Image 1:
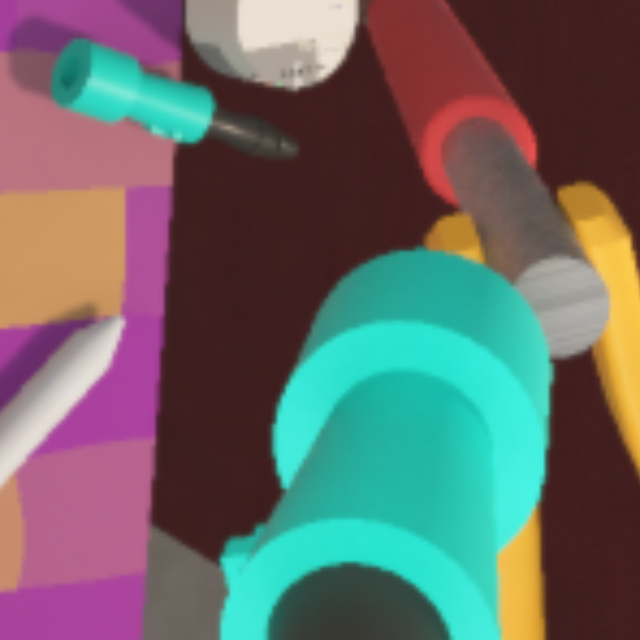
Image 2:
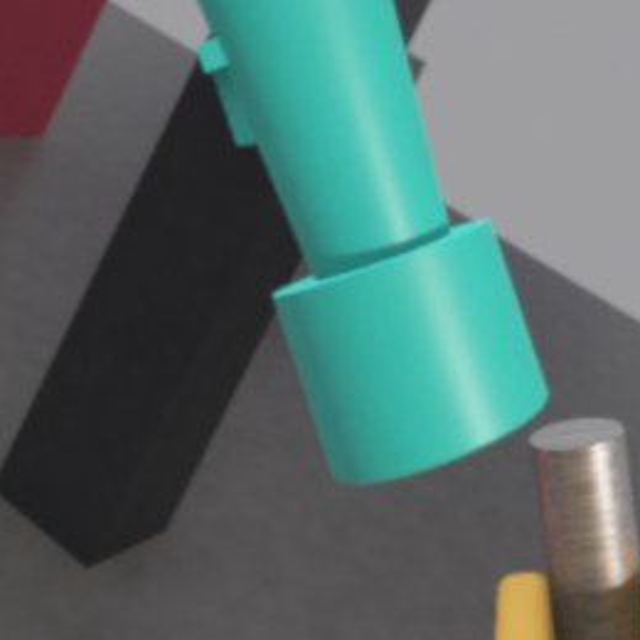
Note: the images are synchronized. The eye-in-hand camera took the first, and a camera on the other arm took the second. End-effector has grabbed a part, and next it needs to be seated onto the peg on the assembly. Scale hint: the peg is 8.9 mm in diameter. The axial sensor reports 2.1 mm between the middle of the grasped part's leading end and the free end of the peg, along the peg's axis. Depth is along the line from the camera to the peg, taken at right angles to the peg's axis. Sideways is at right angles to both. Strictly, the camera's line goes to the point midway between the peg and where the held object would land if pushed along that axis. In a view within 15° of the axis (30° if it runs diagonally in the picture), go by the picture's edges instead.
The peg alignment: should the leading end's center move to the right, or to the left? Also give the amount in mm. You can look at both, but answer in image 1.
12 mm right
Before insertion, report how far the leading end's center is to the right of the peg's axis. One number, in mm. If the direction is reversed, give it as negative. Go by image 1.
-12
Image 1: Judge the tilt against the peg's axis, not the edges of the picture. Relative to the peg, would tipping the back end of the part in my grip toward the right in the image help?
Yes
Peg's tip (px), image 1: [559, 307]
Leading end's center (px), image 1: [428, 364]
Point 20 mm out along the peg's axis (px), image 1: [605, 395]
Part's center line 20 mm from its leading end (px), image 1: [403, 466]
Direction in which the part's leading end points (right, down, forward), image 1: [0.19, -0.14, 0.97]
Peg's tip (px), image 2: [576, 433]
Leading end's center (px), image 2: [442, 433]
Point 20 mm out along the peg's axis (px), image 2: [549, 223]
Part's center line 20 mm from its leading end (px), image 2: [374, 228]
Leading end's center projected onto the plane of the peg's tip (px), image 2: [445, 456]
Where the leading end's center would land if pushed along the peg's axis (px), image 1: [425, 355]
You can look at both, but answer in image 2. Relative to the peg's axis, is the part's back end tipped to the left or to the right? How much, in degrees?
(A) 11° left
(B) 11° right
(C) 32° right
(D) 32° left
A
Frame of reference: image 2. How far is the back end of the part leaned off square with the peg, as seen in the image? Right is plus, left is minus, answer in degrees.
-11°
